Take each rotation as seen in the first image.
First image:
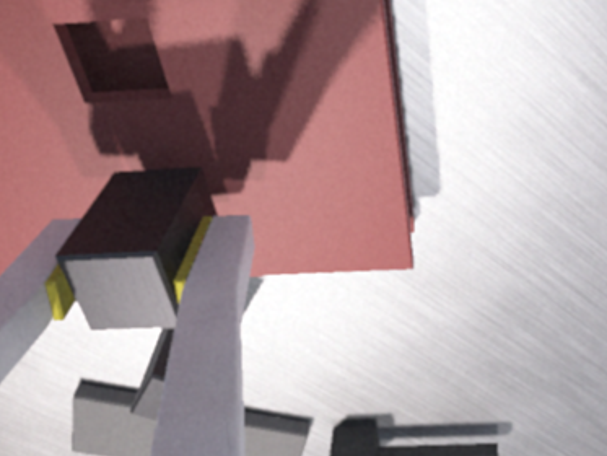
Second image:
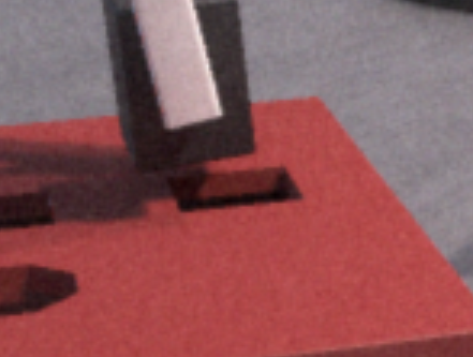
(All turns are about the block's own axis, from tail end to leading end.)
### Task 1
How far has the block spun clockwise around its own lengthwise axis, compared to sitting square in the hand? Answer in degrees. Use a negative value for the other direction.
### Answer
-6
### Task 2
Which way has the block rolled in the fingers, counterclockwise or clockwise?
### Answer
Counterclockwise
